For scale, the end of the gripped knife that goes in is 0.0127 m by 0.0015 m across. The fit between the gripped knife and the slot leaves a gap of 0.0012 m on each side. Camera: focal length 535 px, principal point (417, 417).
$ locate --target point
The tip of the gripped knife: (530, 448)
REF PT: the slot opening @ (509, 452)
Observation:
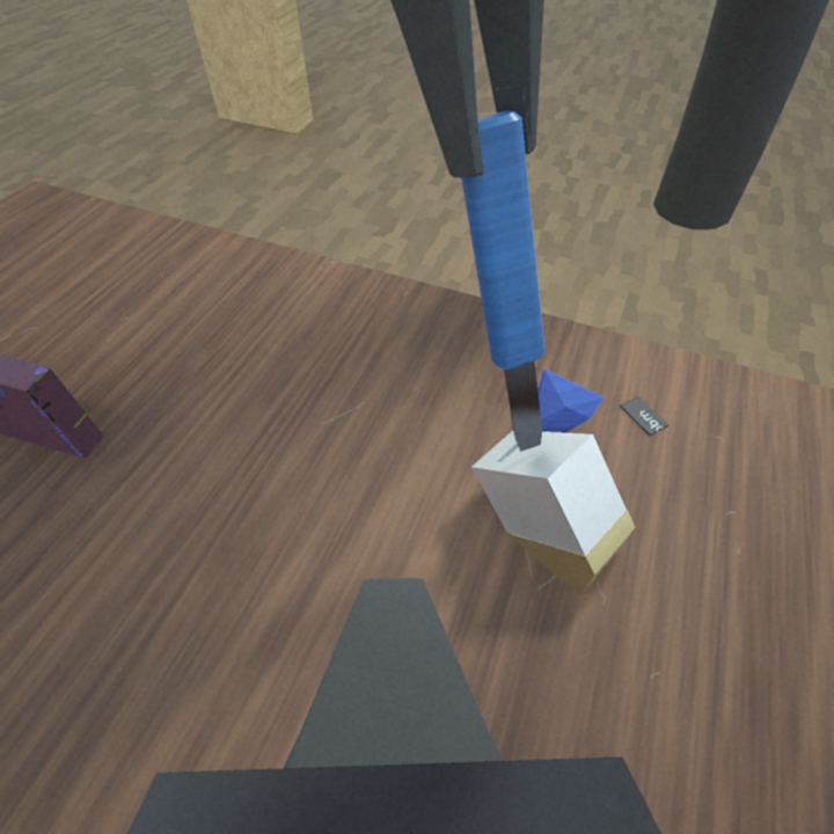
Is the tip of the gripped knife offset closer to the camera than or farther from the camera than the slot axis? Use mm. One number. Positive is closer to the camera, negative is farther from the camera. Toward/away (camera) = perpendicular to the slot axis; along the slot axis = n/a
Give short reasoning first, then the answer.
Tip at (530, 448), slot at (509, 452)
Gap along the axis ≈ 3.1 mm
Pushed straight in, it lands at (533, 453)
Its miss has a component of 11.4 px closer to the camera
Scale that way ≈ 0.95 px/mm
Offset = 11.4 / 0.95 = 12.0 mm
Final answer: 12.0

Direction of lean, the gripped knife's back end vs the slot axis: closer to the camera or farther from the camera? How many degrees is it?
15° closer

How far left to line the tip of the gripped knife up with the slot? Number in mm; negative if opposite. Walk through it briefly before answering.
Tip at (530, 448), slot at (509, 452)
Gap along the axis ≈ 3.1 mm
Pushed straight in, it lands at (533, 453)
Its miss has a component of 20.7 px right
Scale that way ≈ 2.2 px/mm
Offset = 20.7 / 2.2 = 9.4 mm
Final answer: 9.4

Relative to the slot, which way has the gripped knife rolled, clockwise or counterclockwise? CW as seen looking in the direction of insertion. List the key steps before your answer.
Across its tip, its midline runs from (520, 451) to (540, 444)
Matched to the slot, that would run from (523, 453) to (537, 442)
So it's rolled about 27° clockwise
Final answer: clockwise

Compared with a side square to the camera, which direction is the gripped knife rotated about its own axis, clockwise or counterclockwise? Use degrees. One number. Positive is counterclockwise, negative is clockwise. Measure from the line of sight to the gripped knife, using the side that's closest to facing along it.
19

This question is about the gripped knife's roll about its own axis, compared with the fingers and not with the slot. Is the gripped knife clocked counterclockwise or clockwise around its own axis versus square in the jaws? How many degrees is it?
27° clockwise

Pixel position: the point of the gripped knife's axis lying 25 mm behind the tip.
(524, 402)

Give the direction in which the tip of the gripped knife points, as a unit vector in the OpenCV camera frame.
[0.22, 0.80, 0.55]

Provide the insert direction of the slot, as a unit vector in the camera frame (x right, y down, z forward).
[0.47, 0.83, 0.30]

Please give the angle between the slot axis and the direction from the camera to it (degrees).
65

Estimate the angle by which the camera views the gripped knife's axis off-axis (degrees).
51
